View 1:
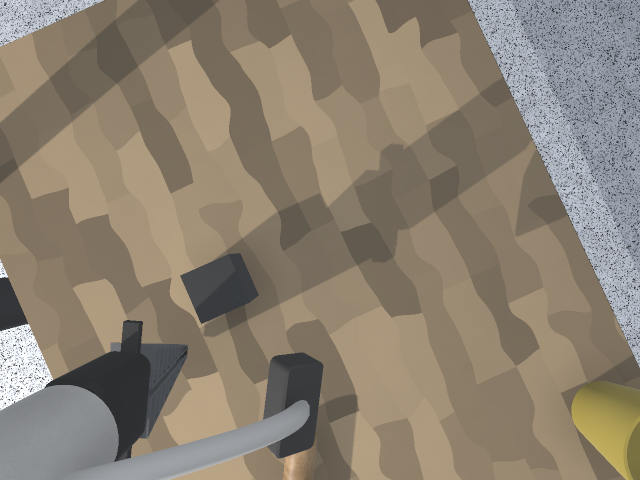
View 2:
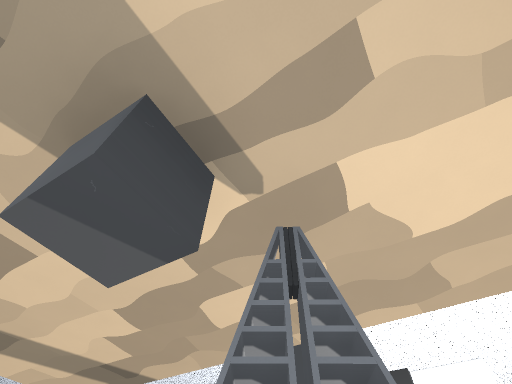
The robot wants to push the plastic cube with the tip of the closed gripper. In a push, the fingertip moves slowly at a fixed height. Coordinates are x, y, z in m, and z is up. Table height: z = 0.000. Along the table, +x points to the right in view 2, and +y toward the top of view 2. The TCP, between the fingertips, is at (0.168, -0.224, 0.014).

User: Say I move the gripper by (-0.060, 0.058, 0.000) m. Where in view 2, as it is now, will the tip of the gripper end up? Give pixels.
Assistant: (149, 132)

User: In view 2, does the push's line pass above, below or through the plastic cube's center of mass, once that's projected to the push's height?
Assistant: Above it

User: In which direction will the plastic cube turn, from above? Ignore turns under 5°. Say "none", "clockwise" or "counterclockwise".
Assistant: counterclockwise
